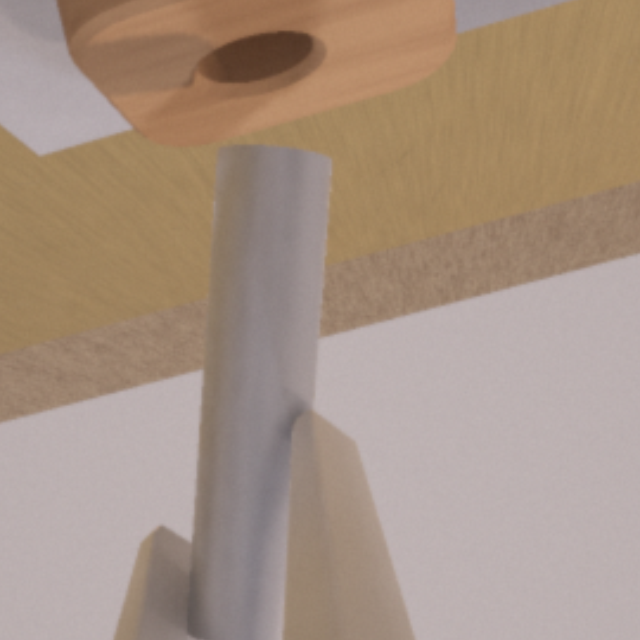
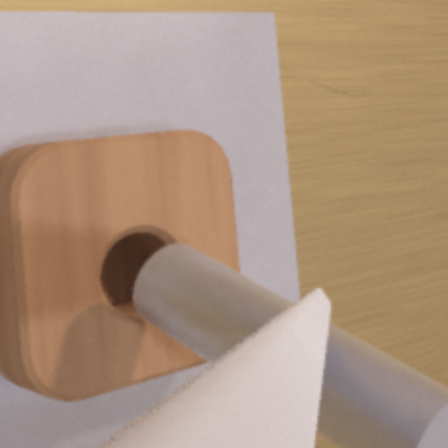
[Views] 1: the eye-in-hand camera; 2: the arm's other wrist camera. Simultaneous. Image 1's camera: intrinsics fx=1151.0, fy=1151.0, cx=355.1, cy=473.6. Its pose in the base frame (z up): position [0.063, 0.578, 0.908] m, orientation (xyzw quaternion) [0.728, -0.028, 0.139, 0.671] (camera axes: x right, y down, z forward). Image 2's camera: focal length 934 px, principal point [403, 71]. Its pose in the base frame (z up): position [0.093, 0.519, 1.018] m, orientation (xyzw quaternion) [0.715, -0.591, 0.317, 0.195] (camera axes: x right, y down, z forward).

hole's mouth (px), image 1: [258, 66]
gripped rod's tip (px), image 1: [274, 155]
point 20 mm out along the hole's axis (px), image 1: [292, 203]
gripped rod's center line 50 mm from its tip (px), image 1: [249, 516]
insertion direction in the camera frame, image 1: [-0.24, -0.97, 0.06]
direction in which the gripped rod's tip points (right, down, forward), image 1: [0.08, -0.99, -0.10]
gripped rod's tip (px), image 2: [168, 282]
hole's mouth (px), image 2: [142, 273]
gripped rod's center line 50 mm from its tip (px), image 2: [360, 398]
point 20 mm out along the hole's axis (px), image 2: [193, 279]
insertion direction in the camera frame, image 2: [-0.68, 0.10, 0.72]
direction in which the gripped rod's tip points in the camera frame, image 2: [-0.76, -0.23, 0.60]
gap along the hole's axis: 13.4 mm
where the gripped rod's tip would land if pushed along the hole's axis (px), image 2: [134, 277]
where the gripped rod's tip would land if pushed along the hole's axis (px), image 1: [251, 63]
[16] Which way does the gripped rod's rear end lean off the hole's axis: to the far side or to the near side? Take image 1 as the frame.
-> far side
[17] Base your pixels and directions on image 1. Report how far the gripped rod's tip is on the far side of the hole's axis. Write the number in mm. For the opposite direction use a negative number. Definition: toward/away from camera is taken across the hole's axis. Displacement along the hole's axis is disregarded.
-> -1.6
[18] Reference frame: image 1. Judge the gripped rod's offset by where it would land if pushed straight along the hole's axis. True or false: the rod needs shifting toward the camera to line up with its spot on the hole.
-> False
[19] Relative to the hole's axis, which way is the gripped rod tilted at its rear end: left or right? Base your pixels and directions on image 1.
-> left
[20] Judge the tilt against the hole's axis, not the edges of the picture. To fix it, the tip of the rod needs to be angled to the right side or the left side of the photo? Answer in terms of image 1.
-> It needs to be angled to the left side.
